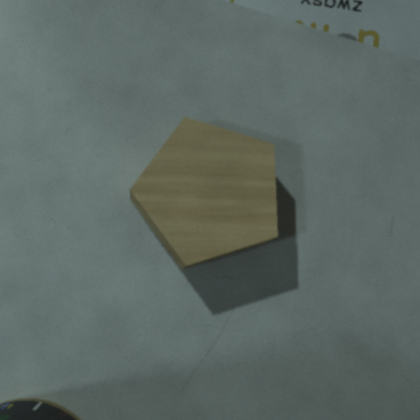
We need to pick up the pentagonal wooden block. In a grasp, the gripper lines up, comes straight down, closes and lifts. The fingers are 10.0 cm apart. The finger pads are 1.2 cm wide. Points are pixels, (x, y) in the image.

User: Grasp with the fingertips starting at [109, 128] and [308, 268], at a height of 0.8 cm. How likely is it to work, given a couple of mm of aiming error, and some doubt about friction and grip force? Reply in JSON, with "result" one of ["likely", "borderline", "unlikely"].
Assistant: {"result": "likely"}
